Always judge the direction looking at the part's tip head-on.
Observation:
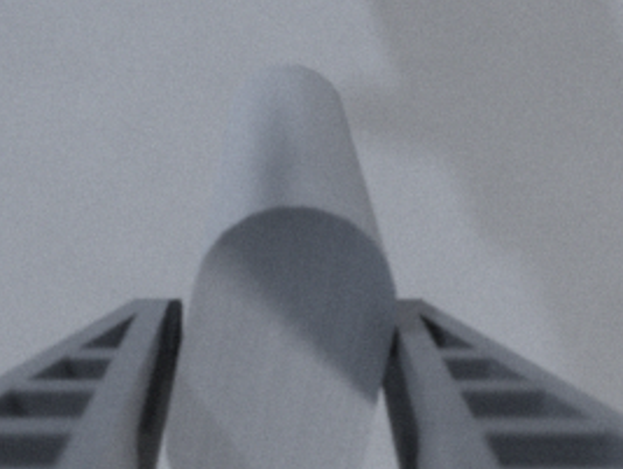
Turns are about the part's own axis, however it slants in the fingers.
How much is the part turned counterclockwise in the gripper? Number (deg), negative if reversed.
11
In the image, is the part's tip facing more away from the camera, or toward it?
Away
